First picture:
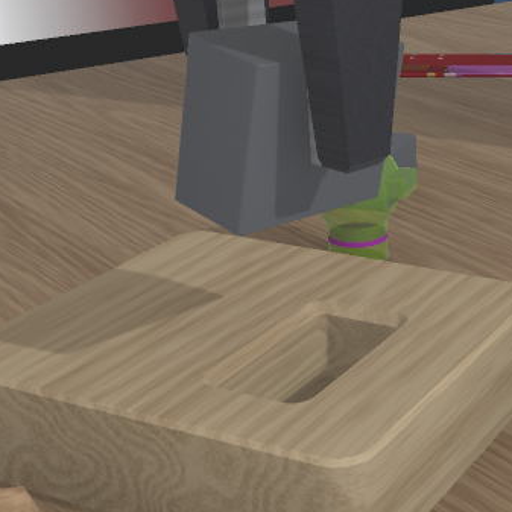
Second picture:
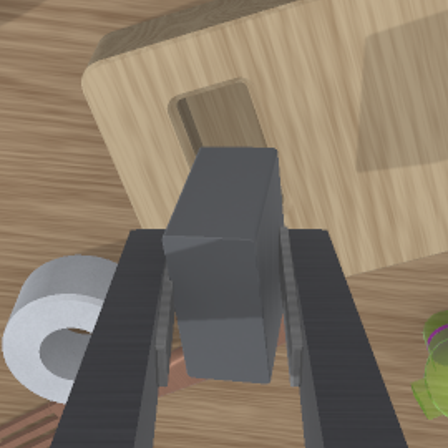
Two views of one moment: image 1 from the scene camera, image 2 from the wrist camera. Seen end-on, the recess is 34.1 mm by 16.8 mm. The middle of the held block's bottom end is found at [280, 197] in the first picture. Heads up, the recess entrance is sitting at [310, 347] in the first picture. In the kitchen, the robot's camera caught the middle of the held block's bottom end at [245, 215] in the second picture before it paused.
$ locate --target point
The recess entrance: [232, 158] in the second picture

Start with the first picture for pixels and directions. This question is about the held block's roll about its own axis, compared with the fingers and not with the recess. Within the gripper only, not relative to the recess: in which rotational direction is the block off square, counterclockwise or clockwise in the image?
Counterclockwise
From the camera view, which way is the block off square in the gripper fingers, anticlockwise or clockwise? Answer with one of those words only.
anticlockwise
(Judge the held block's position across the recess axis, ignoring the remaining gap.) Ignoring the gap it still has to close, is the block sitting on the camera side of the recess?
No
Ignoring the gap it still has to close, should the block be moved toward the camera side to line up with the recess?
Yes
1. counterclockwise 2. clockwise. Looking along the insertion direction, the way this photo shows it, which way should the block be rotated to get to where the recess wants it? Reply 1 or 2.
1
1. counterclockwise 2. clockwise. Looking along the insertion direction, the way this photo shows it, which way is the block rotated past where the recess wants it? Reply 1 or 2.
2
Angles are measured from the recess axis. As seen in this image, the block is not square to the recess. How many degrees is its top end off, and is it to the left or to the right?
11 degrees, to the right
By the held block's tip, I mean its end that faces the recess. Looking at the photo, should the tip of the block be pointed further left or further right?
It should be pointed further right.
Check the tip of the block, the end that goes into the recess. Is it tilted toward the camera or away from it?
Away from it
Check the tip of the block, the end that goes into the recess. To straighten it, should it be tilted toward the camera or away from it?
Toward the camera
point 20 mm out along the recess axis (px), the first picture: [302, 236]
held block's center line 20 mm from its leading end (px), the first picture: [296, 78]
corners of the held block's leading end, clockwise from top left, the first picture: [171, 199], [316, 164], [380, 196], [239, 237]
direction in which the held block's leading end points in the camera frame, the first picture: [-0.19, 0.86, 0.48]
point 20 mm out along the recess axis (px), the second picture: [232, 205]
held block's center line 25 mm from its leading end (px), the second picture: [220, 308]
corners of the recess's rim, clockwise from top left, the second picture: [173, 104], [245, 83], [287, 208], [220, 226]
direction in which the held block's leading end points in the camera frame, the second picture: [0.19, -0.47, 0.86]
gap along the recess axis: 26.5 mm
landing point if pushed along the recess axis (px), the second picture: [243, 151]
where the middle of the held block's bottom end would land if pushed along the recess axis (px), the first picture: [292, 346]
